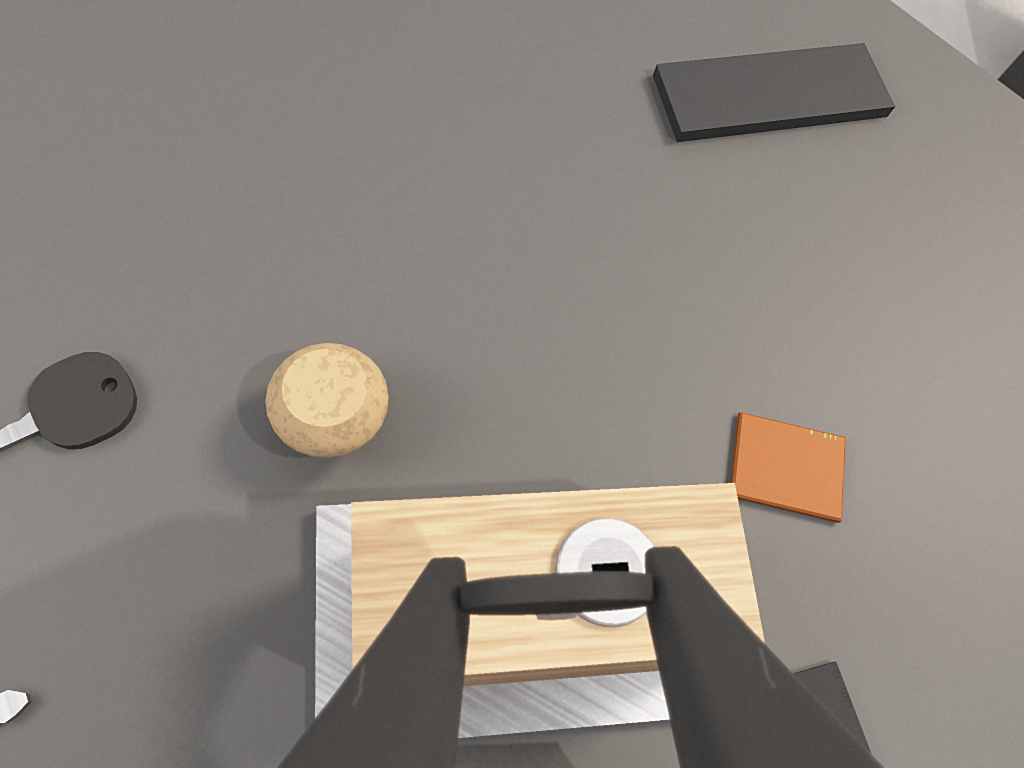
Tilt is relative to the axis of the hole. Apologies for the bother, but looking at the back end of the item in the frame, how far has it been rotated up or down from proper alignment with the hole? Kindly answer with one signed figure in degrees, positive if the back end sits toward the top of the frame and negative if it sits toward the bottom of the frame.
-4°

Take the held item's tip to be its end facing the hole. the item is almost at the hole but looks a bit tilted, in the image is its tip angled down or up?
its tip is angled up.

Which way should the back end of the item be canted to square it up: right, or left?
It should be canted right.

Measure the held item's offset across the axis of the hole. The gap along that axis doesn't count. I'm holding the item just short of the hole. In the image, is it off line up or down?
down

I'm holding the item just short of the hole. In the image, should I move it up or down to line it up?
up

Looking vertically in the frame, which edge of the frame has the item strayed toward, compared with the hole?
The bottom edge

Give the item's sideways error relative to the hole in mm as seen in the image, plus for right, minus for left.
-13.1 mm

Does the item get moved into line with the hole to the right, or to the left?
right

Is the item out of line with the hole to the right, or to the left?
left
